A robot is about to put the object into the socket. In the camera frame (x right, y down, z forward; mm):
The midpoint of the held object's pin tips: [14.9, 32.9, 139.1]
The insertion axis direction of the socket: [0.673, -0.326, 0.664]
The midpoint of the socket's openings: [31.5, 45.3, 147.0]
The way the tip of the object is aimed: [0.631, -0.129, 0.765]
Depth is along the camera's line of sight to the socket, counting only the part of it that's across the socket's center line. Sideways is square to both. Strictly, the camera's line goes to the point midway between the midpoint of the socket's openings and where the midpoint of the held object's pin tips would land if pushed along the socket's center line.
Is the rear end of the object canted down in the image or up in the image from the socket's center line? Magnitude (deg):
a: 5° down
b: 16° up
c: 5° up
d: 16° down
c
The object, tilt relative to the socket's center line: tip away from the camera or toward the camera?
away
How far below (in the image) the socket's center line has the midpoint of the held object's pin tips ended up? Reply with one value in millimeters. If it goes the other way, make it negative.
-17
